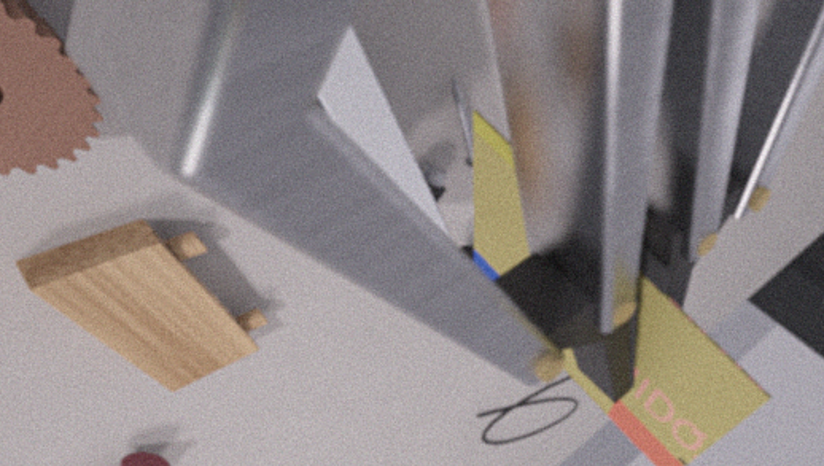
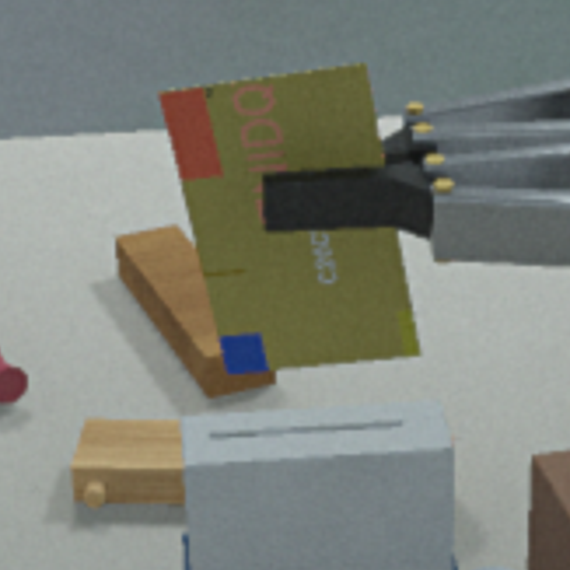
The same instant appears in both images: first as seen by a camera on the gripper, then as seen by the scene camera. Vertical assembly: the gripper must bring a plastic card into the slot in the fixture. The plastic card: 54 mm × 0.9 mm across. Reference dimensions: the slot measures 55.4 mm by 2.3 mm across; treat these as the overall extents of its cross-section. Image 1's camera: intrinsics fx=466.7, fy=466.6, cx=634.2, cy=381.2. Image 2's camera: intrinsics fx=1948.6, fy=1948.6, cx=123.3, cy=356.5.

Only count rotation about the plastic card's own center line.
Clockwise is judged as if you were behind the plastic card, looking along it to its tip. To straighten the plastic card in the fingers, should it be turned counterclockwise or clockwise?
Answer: Counterclockwise
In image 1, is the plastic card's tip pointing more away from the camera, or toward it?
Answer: Away
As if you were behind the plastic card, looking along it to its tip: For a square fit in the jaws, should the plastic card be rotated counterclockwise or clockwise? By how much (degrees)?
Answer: Counterclockwise, 13 degrees
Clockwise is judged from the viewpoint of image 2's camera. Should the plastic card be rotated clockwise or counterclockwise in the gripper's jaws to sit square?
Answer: Counterclockwise
